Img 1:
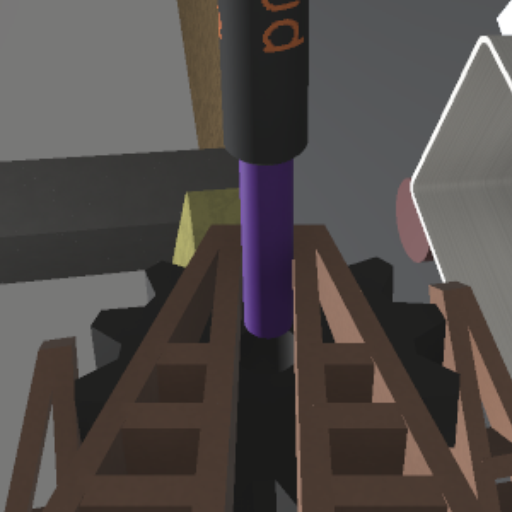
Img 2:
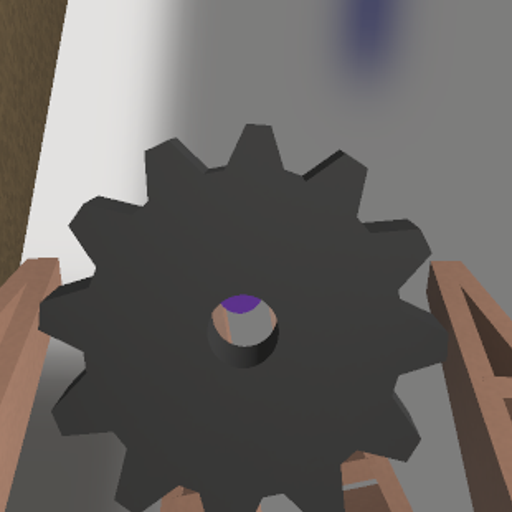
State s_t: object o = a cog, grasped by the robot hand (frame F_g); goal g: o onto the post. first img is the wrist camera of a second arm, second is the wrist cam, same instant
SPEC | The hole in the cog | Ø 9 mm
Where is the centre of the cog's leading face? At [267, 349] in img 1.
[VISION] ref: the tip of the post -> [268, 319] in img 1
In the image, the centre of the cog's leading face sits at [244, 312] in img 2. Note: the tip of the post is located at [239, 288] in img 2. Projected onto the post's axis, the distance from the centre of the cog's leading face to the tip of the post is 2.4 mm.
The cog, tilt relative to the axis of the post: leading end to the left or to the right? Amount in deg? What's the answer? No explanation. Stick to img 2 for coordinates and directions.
Right, 0.5°

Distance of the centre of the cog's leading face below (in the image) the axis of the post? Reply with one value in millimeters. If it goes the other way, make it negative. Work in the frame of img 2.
+2.8

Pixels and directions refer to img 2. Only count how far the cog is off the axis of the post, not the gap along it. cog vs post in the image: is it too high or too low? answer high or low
low

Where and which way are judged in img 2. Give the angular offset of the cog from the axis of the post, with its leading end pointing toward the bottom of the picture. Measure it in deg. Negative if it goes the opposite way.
-3.6

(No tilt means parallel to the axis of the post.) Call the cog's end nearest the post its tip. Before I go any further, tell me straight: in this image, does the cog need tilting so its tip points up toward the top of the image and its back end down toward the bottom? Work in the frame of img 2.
No

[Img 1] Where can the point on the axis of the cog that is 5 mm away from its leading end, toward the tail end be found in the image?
[268, 377]

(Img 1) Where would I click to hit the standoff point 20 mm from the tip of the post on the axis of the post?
[270, 420]

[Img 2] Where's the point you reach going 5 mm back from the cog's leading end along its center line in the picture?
[244, 322]

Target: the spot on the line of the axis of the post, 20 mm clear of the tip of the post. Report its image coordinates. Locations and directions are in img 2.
[236, 316]

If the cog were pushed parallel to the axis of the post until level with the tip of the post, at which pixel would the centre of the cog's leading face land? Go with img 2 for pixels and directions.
[245, 309]

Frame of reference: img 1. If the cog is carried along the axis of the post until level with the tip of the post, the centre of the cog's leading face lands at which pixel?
[266, 335]

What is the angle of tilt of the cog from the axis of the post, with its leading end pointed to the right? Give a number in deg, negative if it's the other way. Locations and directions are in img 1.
-1.0
